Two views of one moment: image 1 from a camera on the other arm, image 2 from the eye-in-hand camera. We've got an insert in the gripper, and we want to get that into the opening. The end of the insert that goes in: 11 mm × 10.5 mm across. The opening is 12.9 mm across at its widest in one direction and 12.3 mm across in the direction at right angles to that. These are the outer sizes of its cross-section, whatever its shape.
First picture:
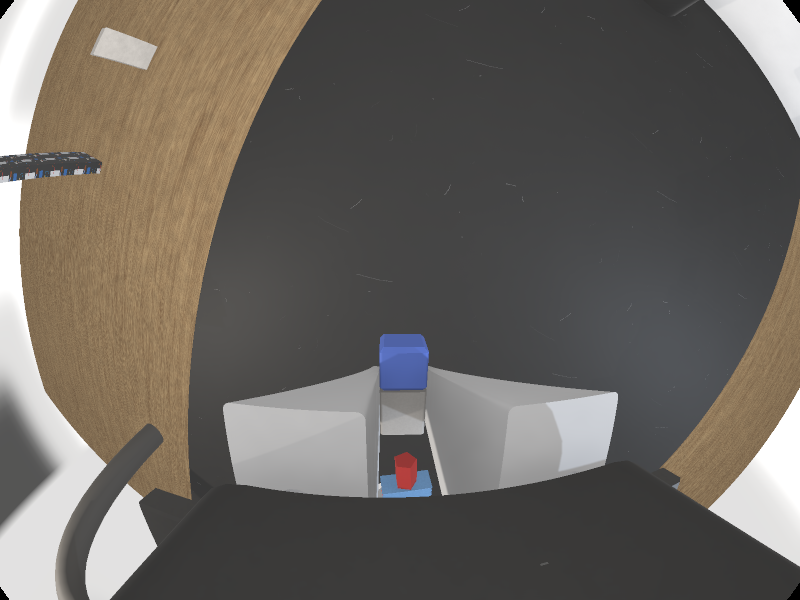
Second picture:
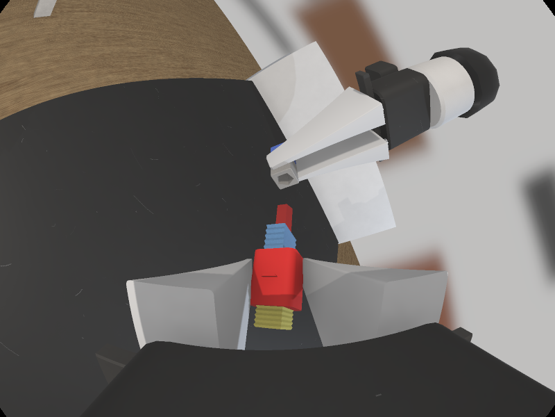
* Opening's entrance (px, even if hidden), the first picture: (401, 423)
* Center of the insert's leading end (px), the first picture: (405, 460)
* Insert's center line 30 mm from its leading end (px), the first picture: (406, 491)
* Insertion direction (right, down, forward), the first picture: [0.01, -0.97, -0.24]
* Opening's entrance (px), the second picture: (285, 179)
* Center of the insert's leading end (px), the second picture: (284, 207)
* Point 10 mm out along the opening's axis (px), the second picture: (285, 188)
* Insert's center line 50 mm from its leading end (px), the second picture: (278, 278)
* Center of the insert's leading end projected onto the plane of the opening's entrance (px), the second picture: (282, 182)
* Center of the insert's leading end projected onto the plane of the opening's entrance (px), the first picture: (406, 418)
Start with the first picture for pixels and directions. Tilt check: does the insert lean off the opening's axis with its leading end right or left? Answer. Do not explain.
Left
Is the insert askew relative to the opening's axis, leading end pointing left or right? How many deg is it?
Left, 2°
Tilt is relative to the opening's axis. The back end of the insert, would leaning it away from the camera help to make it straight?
No
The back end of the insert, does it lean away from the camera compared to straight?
Yes
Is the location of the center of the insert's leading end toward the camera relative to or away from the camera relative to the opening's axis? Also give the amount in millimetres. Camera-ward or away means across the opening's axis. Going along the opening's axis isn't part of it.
Away, 3.3 mm
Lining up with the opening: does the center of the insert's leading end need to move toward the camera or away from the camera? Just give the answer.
Toward
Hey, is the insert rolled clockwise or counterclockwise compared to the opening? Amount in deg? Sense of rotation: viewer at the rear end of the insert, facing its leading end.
Clockwise, 6°
